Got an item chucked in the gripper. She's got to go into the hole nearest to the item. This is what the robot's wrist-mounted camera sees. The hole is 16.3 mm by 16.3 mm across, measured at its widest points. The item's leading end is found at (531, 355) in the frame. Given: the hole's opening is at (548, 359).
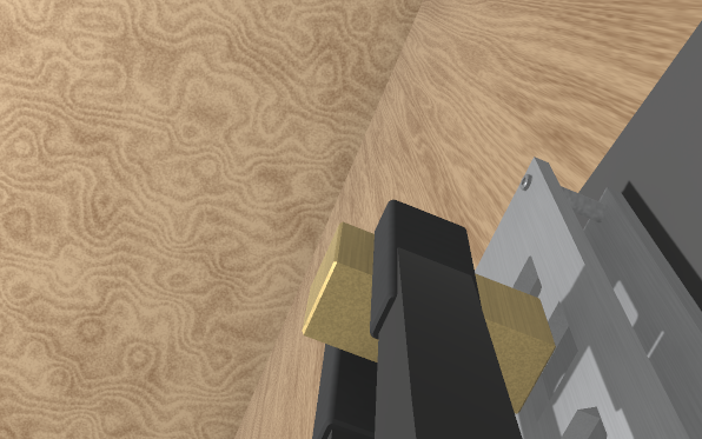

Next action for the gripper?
It's lined up and straight, so slide it straight in.
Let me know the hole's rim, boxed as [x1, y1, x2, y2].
[522, 300, 578, 423]
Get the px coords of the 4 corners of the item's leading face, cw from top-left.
(541, 302), (556, 347), (520, 411), (509, 362)
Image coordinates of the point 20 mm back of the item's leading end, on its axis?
(433, 318)
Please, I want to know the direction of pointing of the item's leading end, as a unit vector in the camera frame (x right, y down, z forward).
[0.92, 0.38, 0.12]
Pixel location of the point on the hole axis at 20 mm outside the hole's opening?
(451, 322)
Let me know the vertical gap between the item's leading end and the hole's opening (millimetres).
3.5
